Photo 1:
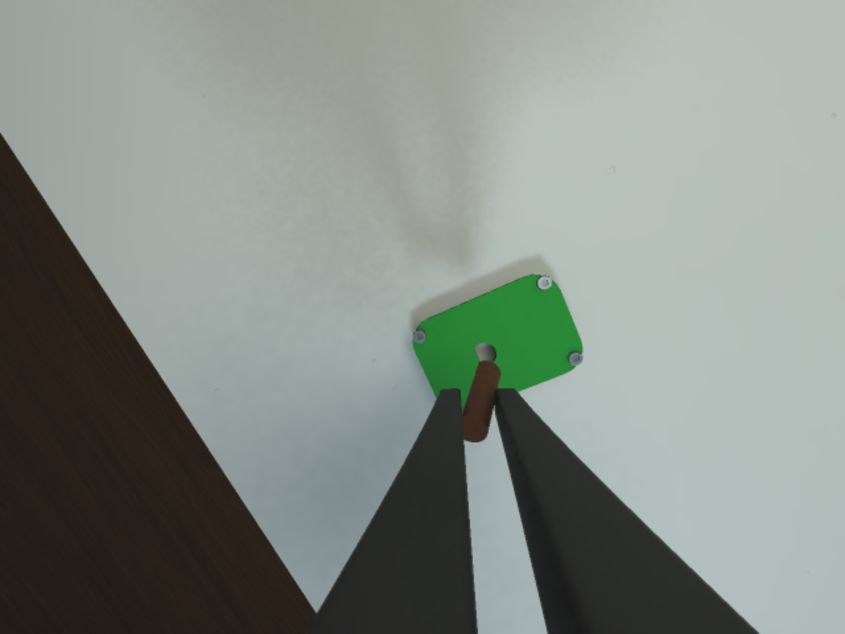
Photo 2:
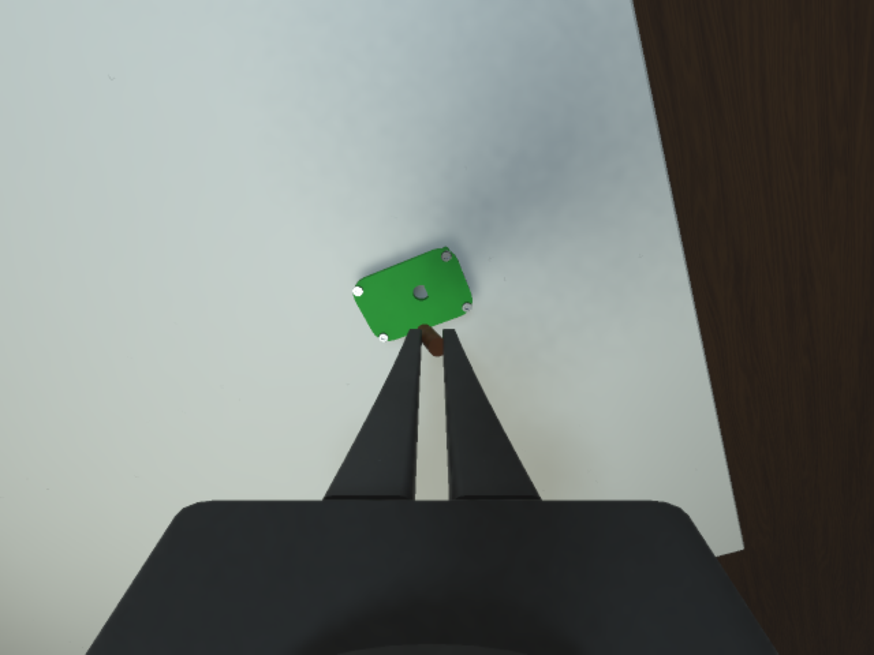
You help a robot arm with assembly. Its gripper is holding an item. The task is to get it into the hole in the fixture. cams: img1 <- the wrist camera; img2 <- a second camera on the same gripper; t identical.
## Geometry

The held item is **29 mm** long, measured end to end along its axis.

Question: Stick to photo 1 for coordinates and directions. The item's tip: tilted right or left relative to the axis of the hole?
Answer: Right
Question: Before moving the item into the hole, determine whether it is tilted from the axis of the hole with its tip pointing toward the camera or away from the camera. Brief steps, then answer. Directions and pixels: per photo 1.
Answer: Tip at (487,372)
20 mm back along its center line: (477,408)
If it were straight, that would be at (492,393)
The difference has a component of 12.3 px away from the camera
At about 3.16 px/mm, that's 12.3 / 3.16 = 3.9 mm
Its tail end leans asin(3.9 / 20) = 11° that way, so its tip points toward the camera
=> Toward
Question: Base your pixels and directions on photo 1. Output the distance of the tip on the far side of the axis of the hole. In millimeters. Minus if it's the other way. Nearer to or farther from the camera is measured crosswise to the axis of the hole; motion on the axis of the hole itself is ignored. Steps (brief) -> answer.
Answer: Photo 1: tip at (487,372), hole at (484,354)
Photo 2: tip at (424,332), hole at (421,293)
Let g be the gap along the axis, d the offset away from photo 1's camera, and s the offset to the right in photo 1
s ≈ -1.0 mm
In photo 1 it looks 6.2 mm out along the axis: 0.28 g + 0.96 d + 0.01 s = 6.2
In photo 2 it looks 21.6 mm out along the axis: 0.41 g - 0.87 d + 0.27 s = 21.6
Solving: g = 41.4 mm, d = -5.6 mm
=> -5.6
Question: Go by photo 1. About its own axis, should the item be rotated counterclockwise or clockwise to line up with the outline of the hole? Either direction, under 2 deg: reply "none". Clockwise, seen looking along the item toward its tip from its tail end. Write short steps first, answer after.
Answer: Across its tip, its midline runs from (476,371) to (497,373)
Matched to the hole, that would run from (477,374) to (497,369)
So it's rolled about 22° clockwise
=> Counterclockwise
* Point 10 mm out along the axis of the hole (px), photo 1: (486,360)
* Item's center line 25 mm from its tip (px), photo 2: (435,344)
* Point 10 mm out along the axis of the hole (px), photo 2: (421,299)
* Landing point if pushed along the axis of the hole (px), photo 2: (425,300)
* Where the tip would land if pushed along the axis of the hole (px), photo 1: (479,343)
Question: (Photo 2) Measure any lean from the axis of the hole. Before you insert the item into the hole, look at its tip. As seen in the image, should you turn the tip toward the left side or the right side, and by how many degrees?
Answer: The right side, 13 degrees
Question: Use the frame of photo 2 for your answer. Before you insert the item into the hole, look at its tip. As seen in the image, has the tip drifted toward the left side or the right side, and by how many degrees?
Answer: The left side, 13 degrees
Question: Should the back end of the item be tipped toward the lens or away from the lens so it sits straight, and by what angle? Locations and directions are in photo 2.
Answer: Away from the lens, 16°
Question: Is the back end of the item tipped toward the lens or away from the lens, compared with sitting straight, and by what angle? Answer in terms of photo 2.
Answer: Toward the lens, 16°
